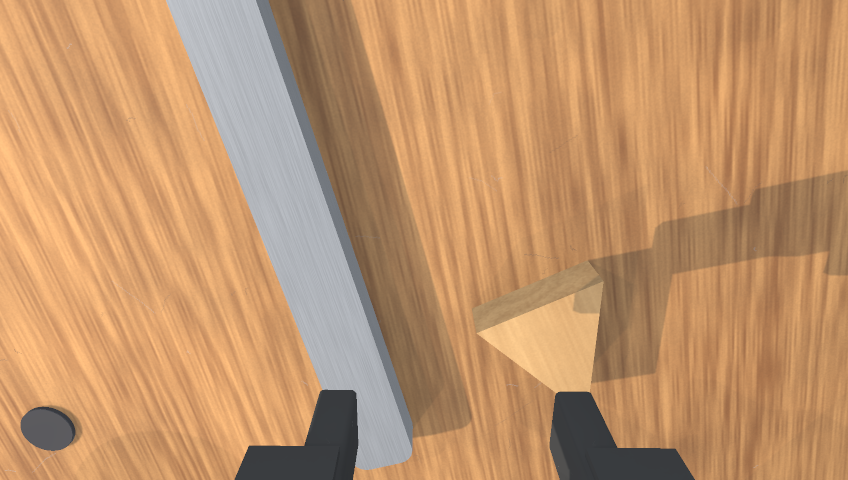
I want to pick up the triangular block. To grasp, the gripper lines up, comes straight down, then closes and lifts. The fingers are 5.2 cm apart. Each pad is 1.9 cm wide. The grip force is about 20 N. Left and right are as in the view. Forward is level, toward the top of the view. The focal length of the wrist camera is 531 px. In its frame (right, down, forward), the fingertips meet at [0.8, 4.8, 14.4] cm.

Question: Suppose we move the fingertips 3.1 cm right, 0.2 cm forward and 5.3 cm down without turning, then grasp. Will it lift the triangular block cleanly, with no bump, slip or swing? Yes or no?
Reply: Yes
